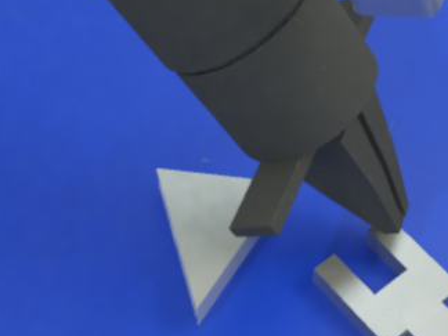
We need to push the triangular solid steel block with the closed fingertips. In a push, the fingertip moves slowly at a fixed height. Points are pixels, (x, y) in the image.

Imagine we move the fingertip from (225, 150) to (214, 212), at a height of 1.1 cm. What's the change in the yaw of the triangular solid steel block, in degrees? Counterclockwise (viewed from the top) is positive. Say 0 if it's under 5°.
0
